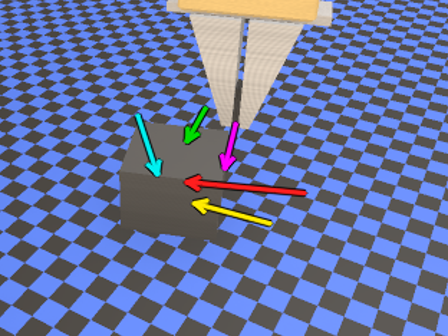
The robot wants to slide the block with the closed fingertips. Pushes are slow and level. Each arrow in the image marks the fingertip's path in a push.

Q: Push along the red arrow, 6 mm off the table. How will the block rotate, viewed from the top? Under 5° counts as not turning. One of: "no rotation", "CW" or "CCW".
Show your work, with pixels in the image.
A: The push goes from [304, 193] to [187, 182].
In the image, it goes mostly left.
The center of mass is at [175, 179]. Projected to the push's height, it's at [174, 198].
The push's line passes above the center of mass.
Pushing left, above the center of mass, turns it counterclockwise.
Answer: CCW
